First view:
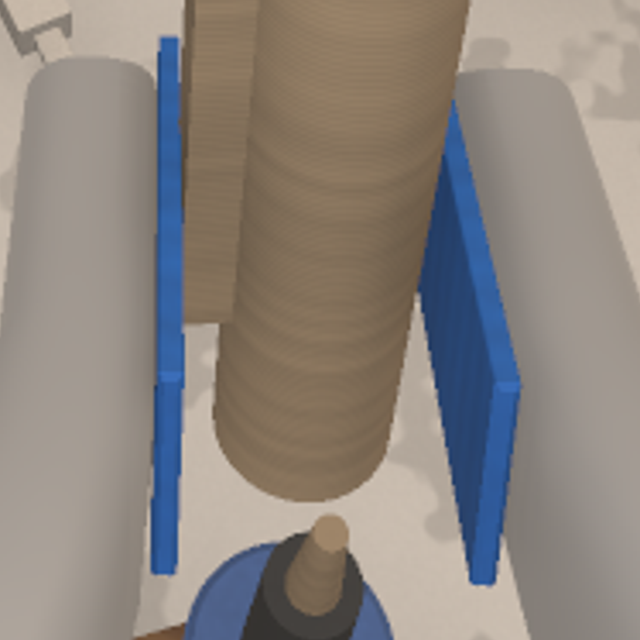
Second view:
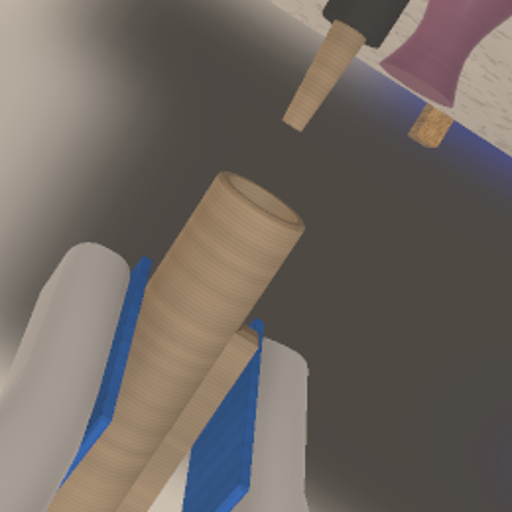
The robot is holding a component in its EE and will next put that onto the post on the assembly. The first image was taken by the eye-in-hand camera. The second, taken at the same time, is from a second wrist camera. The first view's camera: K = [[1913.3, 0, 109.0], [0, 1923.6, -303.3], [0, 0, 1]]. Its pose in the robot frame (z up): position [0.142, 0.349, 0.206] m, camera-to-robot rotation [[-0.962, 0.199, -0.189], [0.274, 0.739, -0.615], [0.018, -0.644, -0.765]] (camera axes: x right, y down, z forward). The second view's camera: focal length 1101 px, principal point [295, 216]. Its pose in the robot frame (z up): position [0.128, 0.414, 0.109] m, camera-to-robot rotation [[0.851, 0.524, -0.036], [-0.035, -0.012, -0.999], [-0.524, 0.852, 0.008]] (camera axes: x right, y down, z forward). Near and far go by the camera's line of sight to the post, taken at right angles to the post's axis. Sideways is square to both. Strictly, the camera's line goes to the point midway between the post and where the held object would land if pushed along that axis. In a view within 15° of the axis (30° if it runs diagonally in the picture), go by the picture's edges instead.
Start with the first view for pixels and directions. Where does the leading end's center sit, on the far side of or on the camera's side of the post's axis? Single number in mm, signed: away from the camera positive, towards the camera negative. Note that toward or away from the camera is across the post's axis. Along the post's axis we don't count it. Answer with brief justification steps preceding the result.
The first view: leading end at [300, 421], post at [330, 532]
The second view: leading end at [263, 198], post at [291, 125]
Let g be the gap along the axis, d the offset away from the first view's camera, and s the offset to the right in the first view
s ≈ -3.0 mm
In the first view it looks 4.2 mm out along the axis: 0.31 g + 0.95 d + 0.04 s = 4.2
In the second view it looks 6.6 mm out along the axis: 1.0 g + 0.05 d - 0.03 s = 6.6
Solving: g = 6.4 mm, d = 2.5 mm
Answer: 2.5
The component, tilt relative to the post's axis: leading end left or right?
Right
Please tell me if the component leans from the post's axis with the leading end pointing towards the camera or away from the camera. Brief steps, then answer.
If it were straight, the component would be seen about 20° from end-on
It's seen about 31° from end-on
Its back end leans 31 - 20 = 11° away from the camera, so its leading end points towards the camera
Answer: Towards
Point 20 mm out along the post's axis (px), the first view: [379, 389]
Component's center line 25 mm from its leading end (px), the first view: [342, 98]
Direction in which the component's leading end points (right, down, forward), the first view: [-0.01, 0.78, 0.63]
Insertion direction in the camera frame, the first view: [-0.02, 0.64, 0.77]
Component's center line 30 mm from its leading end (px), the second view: [87, 466]
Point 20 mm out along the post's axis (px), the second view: [165, 330]
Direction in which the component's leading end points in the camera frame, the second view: [0.54, -0.82, -0.19]
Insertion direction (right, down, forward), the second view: [0.52, -0.85, -0.01]
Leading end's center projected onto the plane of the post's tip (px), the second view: [302, 135]
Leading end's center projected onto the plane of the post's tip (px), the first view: [289, 464]
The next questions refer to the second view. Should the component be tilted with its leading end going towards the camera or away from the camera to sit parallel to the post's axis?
Away
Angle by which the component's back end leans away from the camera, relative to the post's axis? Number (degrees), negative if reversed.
11
